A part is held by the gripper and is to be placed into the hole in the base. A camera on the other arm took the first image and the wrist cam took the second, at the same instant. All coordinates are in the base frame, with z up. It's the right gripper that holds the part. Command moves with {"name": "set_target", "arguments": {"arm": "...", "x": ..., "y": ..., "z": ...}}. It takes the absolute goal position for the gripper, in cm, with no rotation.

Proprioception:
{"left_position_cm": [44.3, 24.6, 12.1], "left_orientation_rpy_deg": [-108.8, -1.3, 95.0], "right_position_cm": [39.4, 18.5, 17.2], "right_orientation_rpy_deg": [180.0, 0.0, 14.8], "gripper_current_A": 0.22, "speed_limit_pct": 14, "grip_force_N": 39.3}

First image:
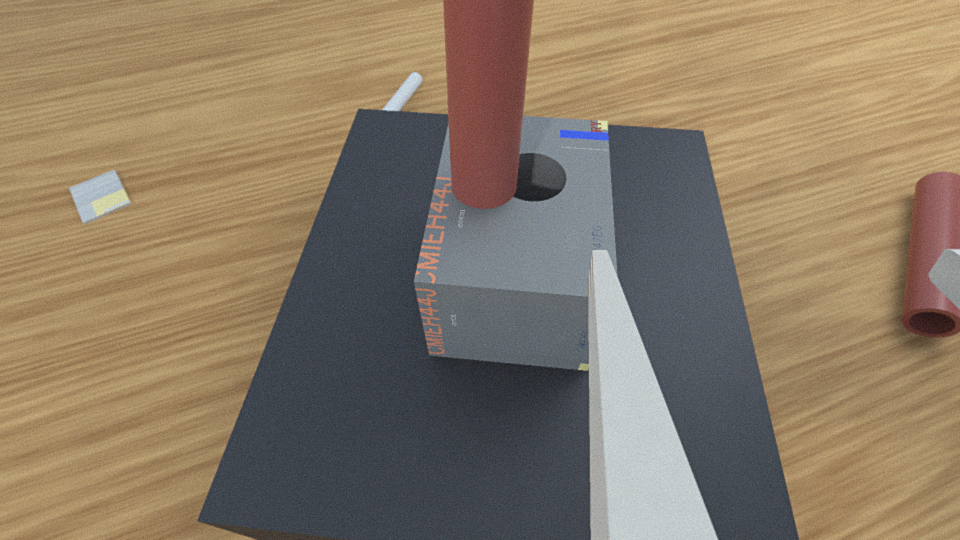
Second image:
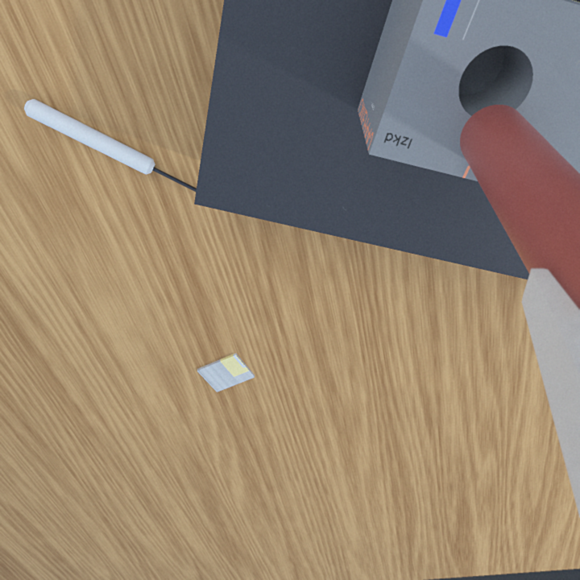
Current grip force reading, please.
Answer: 39.3 N
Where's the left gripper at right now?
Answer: [44.3, 24.6, 12.1]
